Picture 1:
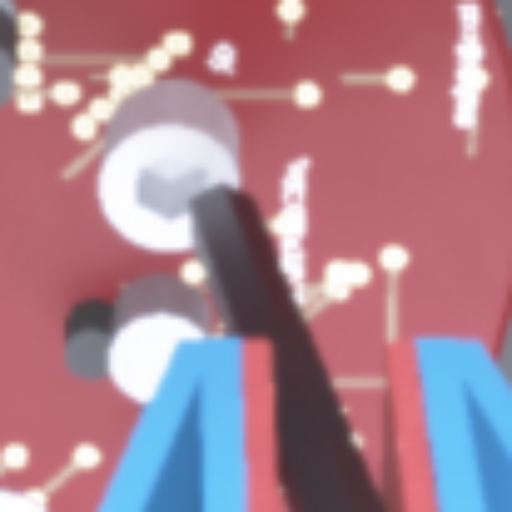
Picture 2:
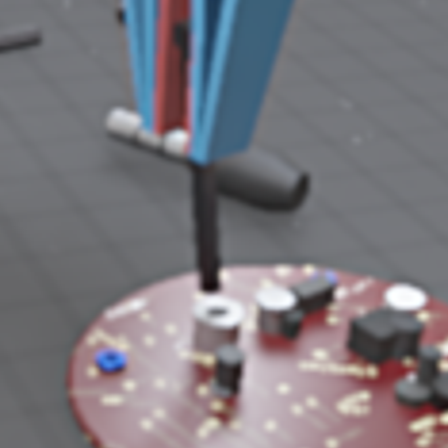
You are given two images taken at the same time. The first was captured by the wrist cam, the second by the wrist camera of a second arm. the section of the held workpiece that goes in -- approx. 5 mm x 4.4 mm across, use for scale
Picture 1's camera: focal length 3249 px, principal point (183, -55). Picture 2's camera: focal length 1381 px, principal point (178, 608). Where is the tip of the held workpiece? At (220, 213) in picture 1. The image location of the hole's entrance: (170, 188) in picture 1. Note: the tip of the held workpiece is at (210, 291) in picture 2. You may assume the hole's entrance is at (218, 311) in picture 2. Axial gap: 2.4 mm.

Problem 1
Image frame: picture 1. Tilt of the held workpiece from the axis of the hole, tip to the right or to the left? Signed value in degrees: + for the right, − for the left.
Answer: -9
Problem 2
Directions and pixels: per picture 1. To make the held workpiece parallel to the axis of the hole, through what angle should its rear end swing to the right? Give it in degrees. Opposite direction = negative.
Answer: -9
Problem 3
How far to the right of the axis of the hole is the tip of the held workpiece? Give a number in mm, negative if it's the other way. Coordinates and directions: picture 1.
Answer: 3
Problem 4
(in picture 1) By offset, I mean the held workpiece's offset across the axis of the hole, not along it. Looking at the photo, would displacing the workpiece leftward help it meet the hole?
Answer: Yes
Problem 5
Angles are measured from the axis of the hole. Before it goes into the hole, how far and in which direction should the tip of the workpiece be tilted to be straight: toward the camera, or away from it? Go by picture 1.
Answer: 3° toward the camera
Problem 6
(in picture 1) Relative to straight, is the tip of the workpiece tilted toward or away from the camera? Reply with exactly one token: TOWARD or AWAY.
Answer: AWAY
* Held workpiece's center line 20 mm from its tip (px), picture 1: (275, 354)
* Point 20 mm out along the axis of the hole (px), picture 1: (169, 344)
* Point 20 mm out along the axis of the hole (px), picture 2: (228, 209)
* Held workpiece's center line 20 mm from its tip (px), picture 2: (202, 185)
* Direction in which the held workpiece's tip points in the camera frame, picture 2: [0.08, 0.79, 0.60]
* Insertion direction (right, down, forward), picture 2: [-0.06, 0.75, 0.66]
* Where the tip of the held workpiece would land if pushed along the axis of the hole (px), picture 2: (209, 303)
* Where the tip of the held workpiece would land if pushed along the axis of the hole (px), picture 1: (219, 196)
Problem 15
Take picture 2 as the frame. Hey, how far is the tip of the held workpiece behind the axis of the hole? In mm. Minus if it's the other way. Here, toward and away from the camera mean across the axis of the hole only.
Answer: 3
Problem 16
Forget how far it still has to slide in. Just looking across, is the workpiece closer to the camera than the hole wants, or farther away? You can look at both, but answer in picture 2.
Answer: farther away
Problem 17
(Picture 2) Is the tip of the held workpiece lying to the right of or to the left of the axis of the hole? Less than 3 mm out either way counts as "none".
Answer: none
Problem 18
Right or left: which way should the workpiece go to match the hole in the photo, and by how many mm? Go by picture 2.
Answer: Right, 2 mm
